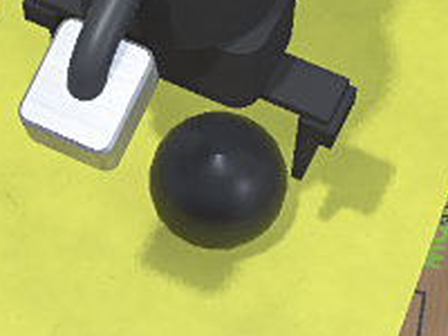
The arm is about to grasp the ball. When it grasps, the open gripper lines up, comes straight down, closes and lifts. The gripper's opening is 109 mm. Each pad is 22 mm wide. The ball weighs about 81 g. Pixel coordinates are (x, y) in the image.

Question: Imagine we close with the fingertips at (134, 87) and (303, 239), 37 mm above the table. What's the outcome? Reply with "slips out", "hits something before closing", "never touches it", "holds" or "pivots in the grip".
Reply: holds
